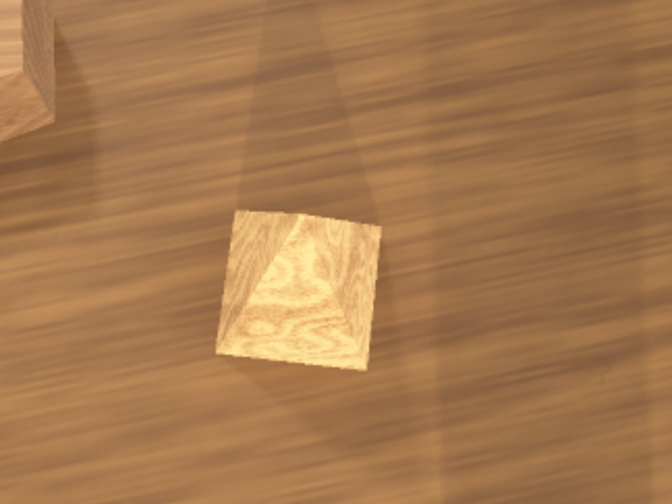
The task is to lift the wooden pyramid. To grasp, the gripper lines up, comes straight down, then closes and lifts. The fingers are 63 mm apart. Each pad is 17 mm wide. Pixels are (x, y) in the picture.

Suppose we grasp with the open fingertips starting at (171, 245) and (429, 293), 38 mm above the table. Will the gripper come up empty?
No.
